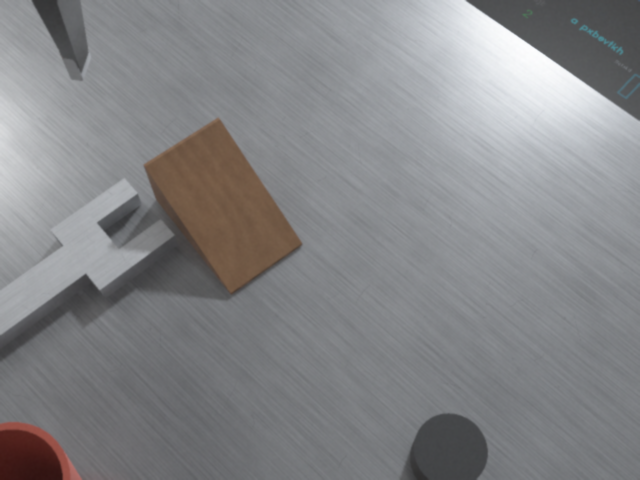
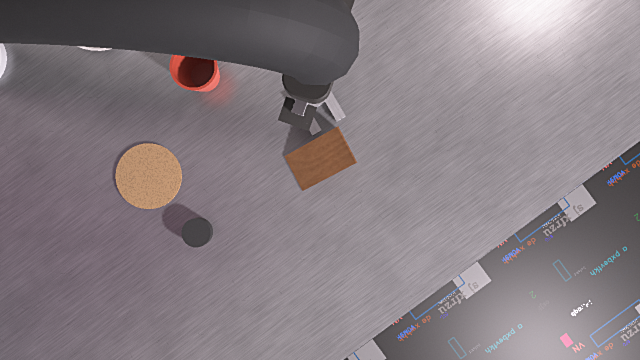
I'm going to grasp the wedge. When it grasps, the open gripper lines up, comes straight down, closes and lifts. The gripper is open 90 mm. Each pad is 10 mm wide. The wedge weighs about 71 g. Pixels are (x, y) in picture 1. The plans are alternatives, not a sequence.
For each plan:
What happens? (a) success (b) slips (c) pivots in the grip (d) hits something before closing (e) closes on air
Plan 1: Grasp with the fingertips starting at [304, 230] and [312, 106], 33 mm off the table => e
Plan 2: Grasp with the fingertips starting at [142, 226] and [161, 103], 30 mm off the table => b
